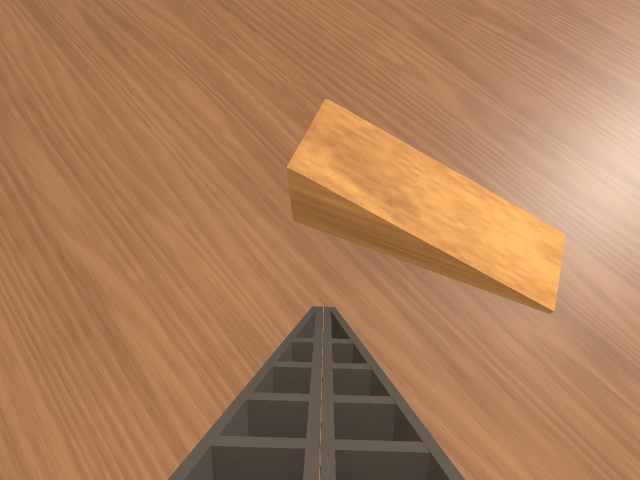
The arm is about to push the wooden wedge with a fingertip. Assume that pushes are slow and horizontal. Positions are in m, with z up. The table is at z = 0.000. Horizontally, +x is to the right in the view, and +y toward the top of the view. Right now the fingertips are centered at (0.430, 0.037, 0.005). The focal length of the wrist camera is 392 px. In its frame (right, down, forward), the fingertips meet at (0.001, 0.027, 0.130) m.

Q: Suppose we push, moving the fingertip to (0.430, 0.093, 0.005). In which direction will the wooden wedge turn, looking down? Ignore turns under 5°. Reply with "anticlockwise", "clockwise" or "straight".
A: clockwise
